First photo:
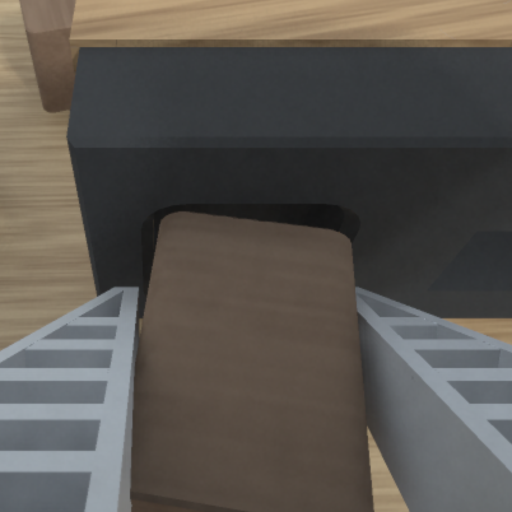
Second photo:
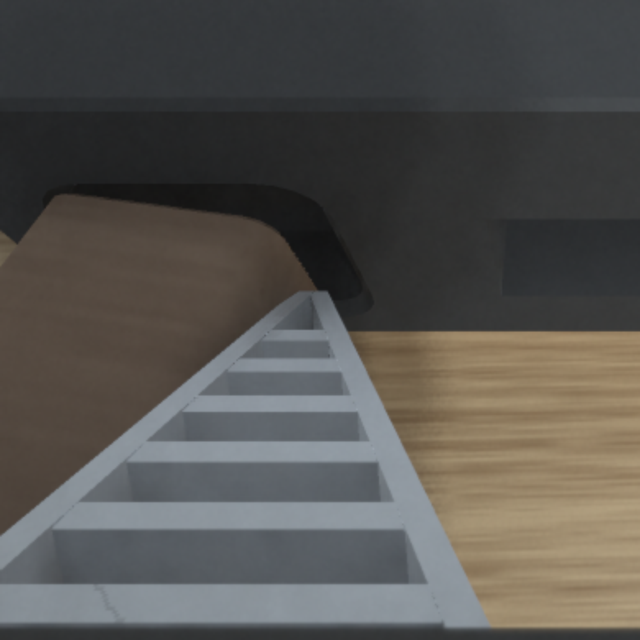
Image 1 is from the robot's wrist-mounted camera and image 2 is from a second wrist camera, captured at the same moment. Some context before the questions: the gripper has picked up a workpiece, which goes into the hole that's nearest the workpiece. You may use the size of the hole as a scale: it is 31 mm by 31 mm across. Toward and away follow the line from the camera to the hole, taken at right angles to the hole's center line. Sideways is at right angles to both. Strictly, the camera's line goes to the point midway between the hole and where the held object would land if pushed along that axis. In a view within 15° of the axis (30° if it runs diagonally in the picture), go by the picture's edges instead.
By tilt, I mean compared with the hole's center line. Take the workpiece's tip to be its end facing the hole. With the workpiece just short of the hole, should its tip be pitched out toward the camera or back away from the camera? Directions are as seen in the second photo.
Back away from the camera
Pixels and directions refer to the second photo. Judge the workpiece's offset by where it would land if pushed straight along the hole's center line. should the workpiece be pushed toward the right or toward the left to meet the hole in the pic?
toward the right
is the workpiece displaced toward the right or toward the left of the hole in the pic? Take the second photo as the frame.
toward the left
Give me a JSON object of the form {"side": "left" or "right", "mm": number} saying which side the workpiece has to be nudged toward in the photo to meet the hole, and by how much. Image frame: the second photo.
{"side": "right", "mm": 1.7}
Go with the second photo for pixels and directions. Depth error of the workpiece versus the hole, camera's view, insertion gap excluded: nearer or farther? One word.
nearer
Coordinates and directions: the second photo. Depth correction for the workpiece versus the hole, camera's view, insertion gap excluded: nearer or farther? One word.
farther
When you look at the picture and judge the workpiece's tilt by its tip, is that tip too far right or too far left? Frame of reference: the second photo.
The tip is too far right.
